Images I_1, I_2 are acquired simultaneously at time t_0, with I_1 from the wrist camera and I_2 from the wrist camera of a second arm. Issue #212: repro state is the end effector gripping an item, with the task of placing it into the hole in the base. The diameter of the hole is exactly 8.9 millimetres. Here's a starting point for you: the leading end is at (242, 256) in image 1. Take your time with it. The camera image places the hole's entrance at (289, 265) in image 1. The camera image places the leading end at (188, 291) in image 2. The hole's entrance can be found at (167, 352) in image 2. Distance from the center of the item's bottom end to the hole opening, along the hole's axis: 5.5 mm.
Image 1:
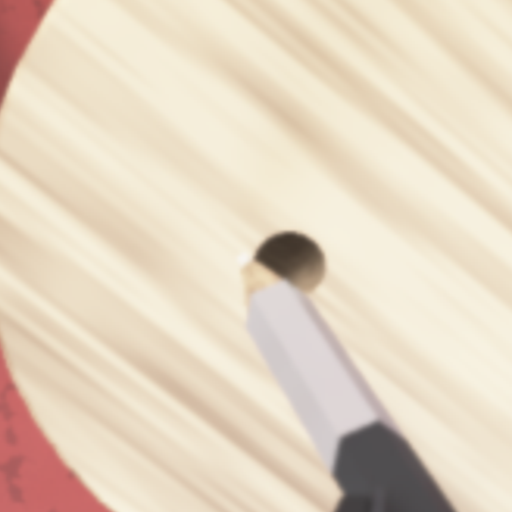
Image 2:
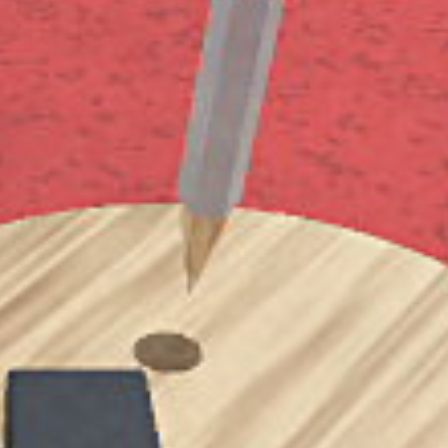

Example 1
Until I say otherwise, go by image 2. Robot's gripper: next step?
Tilt the item's tail end 4.4° to the left and 14.9° further from the camera, pivoting on its leading end. Shift the item 2.1 mm to the left and 6.0 mm nearer to the camera. Then guide it straight in.
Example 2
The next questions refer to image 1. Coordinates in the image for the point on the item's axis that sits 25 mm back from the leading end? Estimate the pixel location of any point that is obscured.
(294, 338)
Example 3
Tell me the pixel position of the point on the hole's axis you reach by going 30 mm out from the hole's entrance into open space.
(281, 372)
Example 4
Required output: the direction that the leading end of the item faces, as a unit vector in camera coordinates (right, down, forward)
[-0.35, -0.30, 0.89]
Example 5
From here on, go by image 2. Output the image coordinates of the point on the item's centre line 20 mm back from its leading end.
(210, 184)
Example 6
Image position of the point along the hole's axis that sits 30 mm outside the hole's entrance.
(182, 148)
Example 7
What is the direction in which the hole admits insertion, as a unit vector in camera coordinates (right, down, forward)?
[0.01, 0.85, 0.53]
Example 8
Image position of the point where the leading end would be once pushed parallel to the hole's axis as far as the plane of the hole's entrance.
(186, 326)
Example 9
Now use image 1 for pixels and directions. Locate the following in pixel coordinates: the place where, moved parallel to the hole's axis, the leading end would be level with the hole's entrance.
(244, 239)
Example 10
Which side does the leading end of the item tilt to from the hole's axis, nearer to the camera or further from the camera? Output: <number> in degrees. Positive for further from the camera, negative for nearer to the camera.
2.7
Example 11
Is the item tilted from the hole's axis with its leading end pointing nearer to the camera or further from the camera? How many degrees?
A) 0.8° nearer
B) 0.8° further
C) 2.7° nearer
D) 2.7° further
D
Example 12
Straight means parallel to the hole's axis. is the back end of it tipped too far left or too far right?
right
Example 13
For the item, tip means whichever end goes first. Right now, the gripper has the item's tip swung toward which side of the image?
Left
